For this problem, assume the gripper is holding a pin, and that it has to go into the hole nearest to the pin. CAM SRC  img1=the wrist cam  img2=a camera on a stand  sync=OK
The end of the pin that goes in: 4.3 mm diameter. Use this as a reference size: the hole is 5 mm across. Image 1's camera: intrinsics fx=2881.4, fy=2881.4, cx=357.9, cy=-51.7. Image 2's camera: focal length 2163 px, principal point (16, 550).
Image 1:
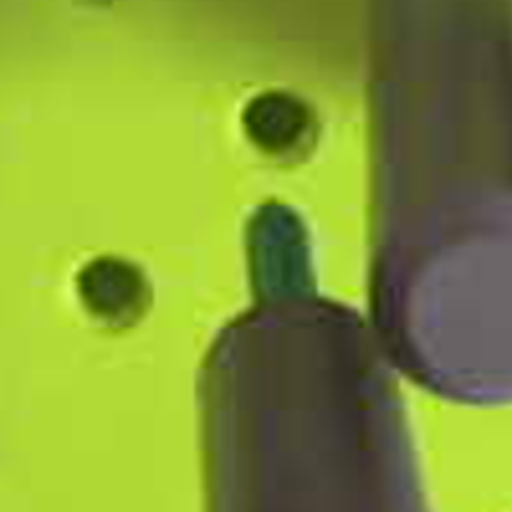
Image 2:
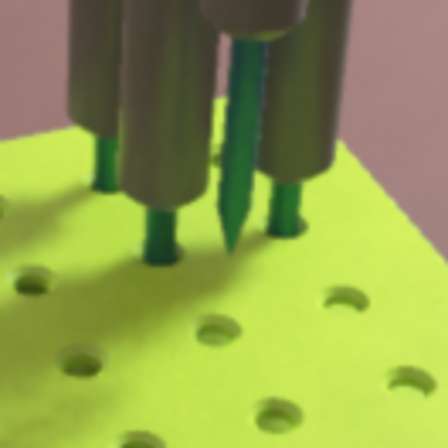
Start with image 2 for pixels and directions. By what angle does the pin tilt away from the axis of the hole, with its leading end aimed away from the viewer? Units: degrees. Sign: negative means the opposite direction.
-5

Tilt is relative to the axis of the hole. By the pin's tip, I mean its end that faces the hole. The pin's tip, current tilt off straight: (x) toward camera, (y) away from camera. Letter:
x

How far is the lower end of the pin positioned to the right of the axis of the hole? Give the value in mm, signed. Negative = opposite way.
1.0
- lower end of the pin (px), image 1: (270, 200)
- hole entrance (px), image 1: (273, 127)
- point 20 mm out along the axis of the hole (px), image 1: (265, 230)
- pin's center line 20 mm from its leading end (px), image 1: (286, 313)
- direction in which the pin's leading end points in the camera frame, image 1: [-0.08, -0.26, 0.96]
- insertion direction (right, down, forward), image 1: [0.00, -0.28, 0.96]
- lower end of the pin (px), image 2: (229, 253)
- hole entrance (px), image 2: (214, 330)
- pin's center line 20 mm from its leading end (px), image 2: (243, 103)
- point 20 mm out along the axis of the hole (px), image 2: (225, 194)
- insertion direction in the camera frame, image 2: [0.00, 0.73, 0.68]
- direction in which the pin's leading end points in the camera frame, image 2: [-0.02, 0.79, 0.62]
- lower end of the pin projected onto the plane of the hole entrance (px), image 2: (223, 332)
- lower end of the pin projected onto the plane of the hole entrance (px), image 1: (275, 141)

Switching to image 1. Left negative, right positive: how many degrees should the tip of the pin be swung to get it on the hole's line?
5°

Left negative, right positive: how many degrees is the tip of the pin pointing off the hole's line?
-5°
